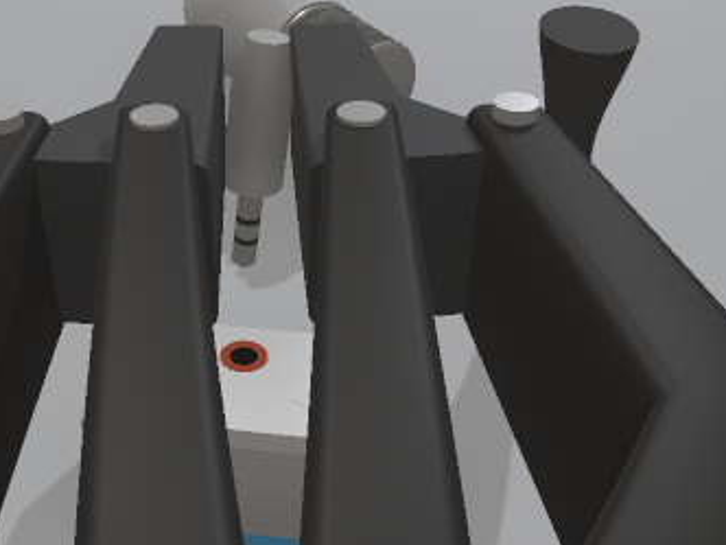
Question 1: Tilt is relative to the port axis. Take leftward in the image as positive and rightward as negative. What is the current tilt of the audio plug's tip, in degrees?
5°

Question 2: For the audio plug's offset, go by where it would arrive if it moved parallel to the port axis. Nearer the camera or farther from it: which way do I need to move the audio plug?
Nearer the camera.
